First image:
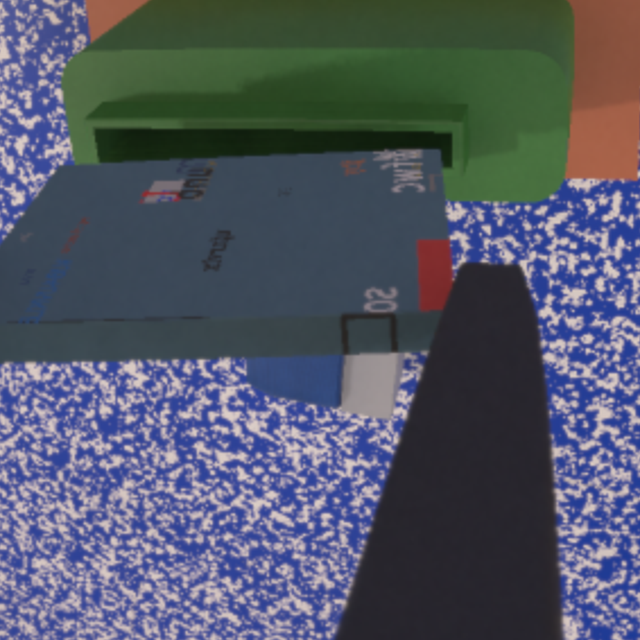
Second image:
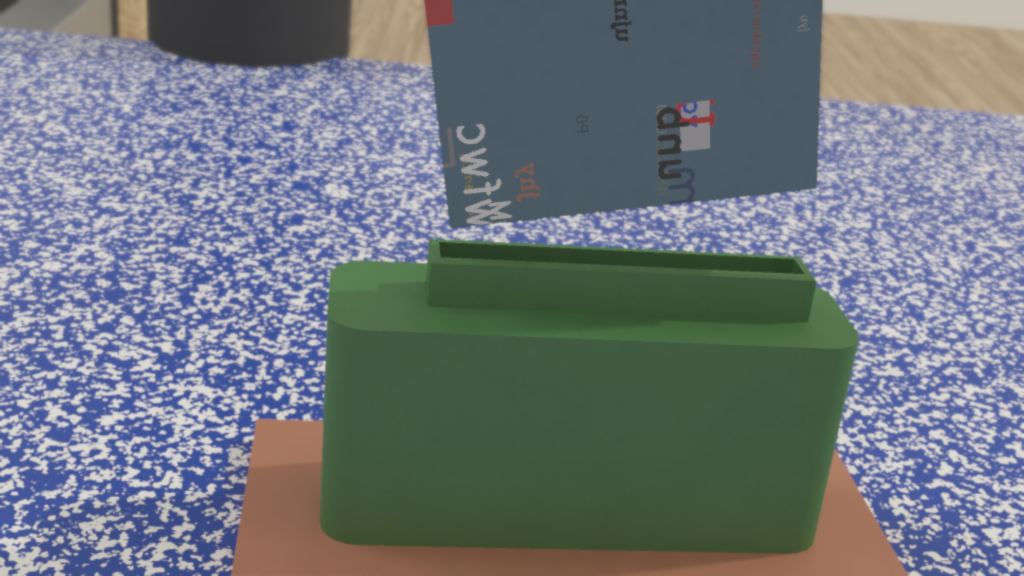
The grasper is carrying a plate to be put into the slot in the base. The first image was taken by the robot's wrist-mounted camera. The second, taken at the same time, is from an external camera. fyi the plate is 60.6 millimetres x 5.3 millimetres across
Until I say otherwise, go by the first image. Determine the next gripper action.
Tilt the plate's tail end 10 degrees left and 3 degrees down in the image, pivoting on its leading end. Then push it straight in.
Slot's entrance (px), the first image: (265, 147)
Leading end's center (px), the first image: (246, 172)
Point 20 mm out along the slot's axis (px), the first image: (228, 199)
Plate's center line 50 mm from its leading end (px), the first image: (194, 326)
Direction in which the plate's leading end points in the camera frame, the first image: [-0.07, -0.41, 0.91]
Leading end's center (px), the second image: (631, 202)
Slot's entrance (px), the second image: (622, 258)
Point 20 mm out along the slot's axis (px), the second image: (638, 145)
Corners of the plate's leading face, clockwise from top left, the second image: (448, 215), (808, 176), (817, 189), (449, 228)
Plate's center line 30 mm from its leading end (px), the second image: (624, 26)
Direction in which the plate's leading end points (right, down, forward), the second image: [0.08, 0.88, 0.47]
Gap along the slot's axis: 10.1 mm
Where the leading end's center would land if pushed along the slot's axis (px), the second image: (624, 258)
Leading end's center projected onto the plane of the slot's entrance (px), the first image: (264, 147)
